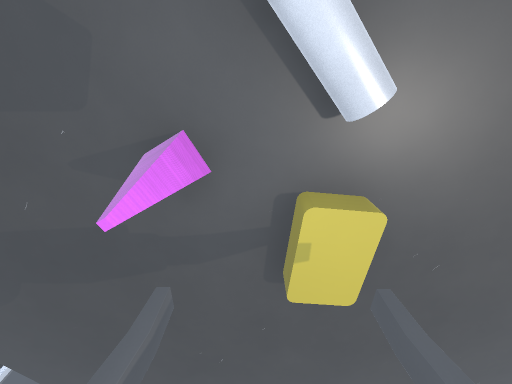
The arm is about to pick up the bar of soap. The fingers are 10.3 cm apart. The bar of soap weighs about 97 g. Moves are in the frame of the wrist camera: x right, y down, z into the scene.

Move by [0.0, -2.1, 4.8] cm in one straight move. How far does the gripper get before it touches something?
About 4.3 cm

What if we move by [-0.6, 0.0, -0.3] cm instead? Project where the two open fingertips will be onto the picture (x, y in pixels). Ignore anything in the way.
[157, 301] and [364, 302]

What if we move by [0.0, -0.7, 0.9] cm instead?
[178, 276] and [363, 278]
